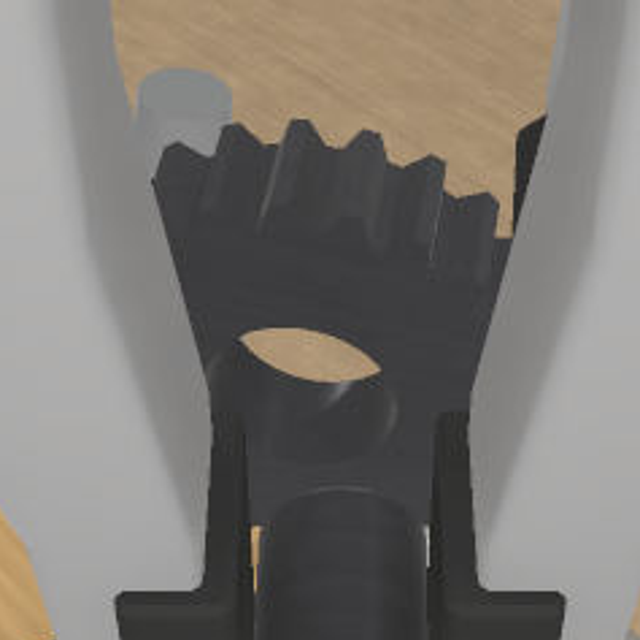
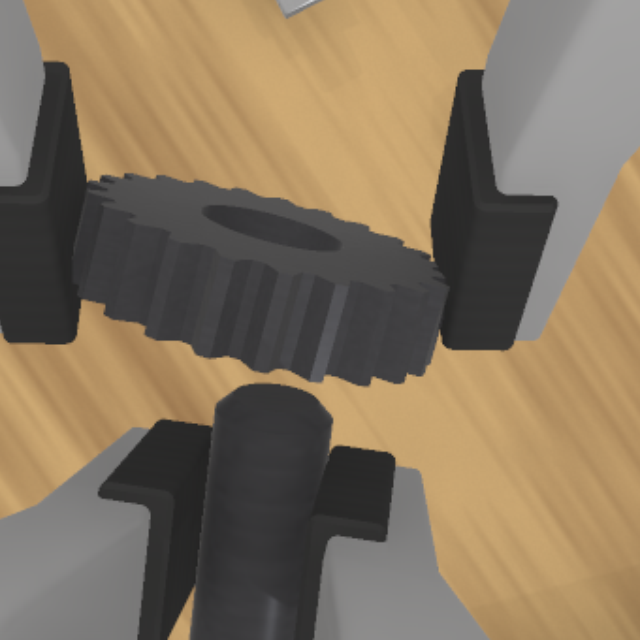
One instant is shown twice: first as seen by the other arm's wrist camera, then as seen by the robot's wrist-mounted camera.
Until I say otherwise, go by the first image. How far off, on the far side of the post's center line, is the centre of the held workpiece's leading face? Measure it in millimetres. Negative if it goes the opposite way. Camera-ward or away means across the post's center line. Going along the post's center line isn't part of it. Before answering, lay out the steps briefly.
The first image: leading end at (300, 398), post at (342, 524)
The second image: leading end at (250, 311), post at (276, 397)
Let g be the gap along the axis, d the offset away from the first image's camera, and s the offset to the right in the first image
s ≈ -3.4 mm
In the first image it looks 9.6 mm out along the axis: 0.79 g - 0.62 d - 0.01 s = 9.6
In the second image it looks 8.2 mm out along the axis: 0.95 g + 0.32 d - 0.03 s = 8.2
Solving: g = 9.6 mm, d = -3.2 mm
Answer: -3.2
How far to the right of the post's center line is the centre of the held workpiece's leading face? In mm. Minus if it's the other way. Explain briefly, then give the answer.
Leading end at (300, 398), post at (342, 524)
Gap along the axis ≈ 9.7 mm
Pushed straight on, it lands at (297, 497)
Its miss has a component of 46.1 px left
Scale that way ≈ 13.43 px/mm
Offset = 46.1 / 13.43 = 3.4 mm
Answer: -3.4
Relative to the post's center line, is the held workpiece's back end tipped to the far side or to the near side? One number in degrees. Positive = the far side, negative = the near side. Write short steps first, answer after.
Leading end at (300, 398)
10 mm back along its center line: (320, 307)
If it were straight, that would be at (303, 305)
The difference has a component of 0.9 px to the far side
At about 9.07 px/mm, that's 0.9 / 9.07 = 0.1 mm
Its back end leans asin(0.1 / 10) = 1° that way, so its leading end points to the near side
Answer: 1
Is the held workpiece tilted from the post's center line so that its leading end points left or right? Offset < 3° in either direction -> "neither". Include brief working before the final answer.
Leading end at (300, 398)
10 mm back along its center line: (320, 307)
If it were straight, that would be at (303, 305)
The difference has a component of 17.3 px right
At about 12.48 px/mm, that's 17.3 / 12.48 = 1.4 mm
Its back end leans asin(1.4 / 10) = 8° that way, so its leading end points left
Answer: Left
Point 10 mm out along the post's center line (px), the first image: (344, 423)
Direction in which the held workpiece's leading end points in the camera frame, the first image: [-0.15, 0.81, -0.56]
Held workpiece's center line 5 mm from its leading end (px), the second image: (262, 265)
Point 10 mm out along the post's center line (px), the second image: (287, 305)
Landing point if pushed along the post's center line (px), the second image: (239, 402)
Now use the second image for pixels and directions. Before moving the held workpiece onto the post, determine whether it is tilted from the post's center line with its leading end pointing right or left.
Left
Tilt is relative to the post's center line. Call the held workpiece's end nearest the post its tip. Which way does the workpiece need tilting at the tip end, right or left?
Right
